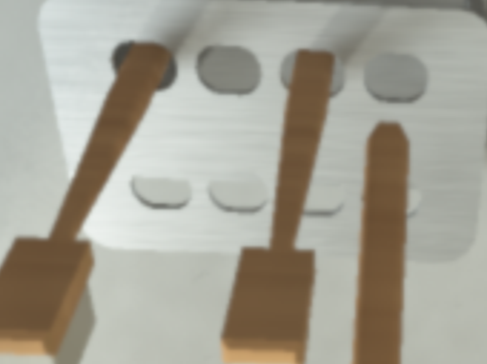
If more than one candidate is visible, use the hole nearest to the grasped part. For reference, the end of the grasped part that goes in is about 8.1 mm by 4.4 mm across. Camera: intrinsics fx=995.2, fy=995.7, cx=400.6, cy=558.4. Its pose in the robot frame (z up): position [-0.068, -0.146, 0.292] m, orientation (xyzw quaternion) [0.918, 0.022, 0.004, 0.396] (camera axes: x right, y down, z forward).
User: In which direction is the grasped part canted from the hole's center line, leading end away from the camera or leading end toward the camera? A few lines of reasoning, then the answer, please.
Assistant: If it were straight, the grasped part would be seen about 23° from end-on
It's seen about 43° from end-on
Its back end leans 43 - 23 = 20° away from the camera, so its leading end points toward the camera
Final answer: toward

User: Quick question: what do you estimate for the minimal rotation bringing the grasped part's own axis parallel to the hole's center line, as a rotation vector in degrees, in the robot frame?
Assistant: [-19, 1, 0]

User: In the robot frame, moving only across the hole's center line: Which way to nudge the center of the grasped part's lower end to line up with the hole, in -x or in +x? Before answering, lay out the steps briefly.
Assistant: Move right ≈ 1.0 mm, along [1.00, 0.00, 0.00]
Move away from the camera ≈ 0.0 mm, along [0.00, -1.00, 0.00]
x: 1.0 × 1.0 + 0.0 × 0.0 = 1.0 mm
Final answer: +x

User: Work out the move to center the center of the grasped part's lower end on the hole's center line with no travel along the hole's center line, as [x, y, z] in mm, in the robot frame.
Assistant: [1.0, 0.0, 0.0]

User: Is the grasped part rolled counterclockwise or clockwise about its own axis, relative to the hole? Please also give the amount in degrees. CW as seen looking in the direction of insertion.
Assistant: clockwise, 1 degree

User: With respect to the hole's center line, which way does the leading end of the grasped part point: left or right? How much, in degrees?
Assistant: right, 1 degree

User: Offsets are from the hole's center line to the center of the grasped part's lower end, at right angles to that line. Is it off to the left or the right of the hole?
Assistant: left

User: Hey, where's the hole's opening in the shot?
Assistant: (396, 78)

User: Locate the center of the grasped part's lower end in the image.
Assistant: (389, 127)

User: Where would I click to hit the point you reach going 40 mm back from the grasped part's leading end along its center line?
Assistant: (379, 301)

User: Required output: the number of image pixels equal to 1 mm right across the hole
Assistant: 5.0

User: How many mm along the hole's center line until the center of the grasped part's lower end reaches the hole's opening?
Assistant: 22.7 mm

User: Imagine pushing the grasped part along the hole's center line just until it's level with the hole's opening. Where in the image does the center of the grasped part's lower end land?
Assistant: (391, 78)

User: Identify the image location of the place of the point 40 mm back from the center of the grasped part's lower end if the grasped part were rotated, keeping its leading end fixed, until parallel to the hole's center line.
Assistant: (384, 236)
